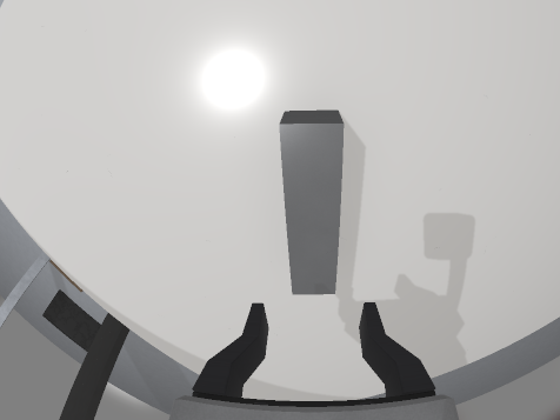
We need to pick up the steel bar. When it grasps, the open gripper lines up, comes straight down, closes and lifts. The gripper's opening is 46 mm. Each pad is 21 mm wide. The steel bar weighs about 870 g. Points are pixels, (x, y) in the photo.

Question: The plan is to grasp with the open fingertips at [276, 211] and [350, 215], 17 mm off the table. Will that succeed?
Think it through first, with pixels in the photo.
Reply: Way in: clear.
The fingers overlap it by 12 mm from their tips.
Width at the pads: 32 mm
Once gripped, the pads press on it about 5° from head-on.
Weight: about 870 g
Center of mass: [312, 212], 1 mm horizontally from the middle of where it's gripped
The pads can hold that.
Answer: Yes.
